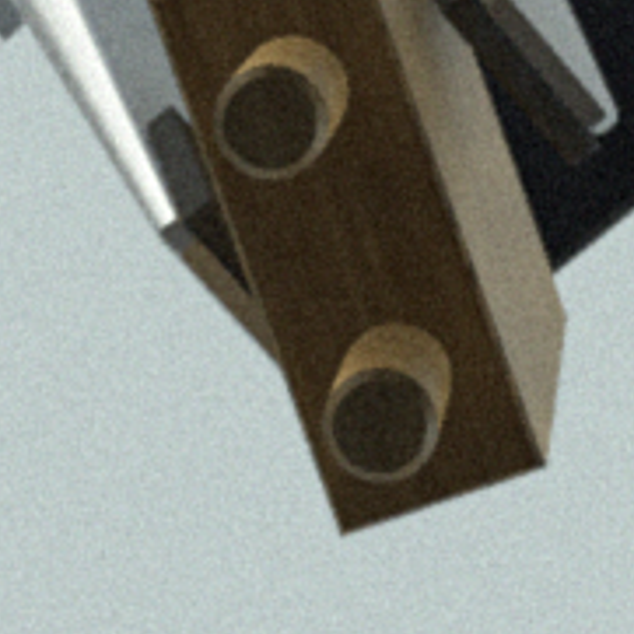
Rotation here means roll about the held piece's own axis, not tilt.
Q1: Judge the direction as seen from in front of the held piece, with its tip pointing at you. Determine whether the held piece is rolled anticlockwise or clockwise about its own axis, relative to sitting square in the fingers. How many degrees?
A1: 19° clockwise
